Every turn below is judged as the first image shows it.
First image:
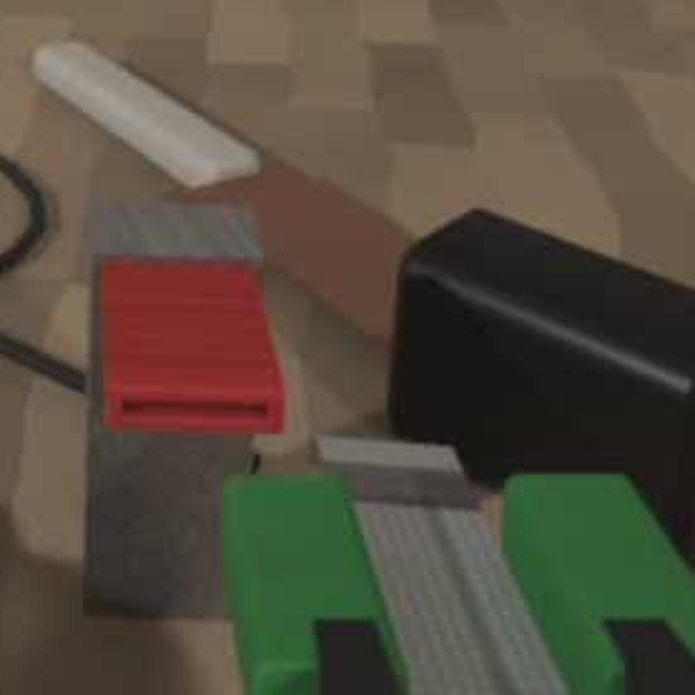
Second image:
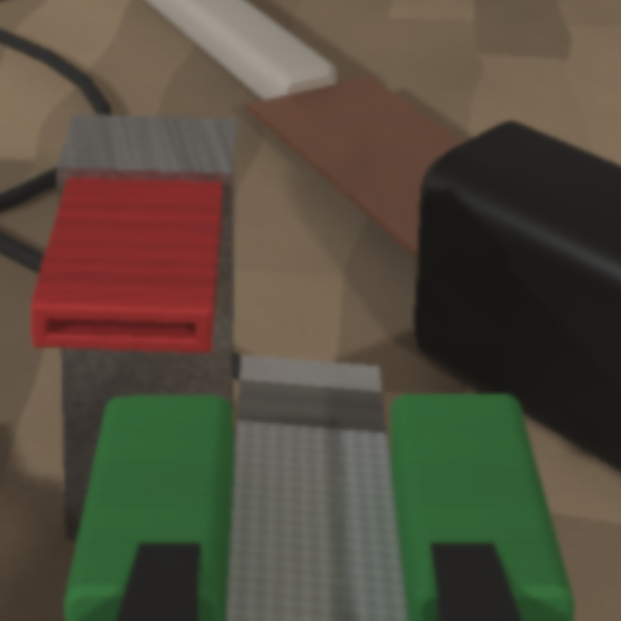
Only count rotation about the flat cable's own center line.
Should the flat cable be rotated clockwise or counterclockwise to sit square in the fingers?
Counterclockwise
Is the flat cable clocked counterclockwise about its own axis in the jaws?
No
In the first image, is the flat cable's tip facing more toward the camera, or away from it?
Away
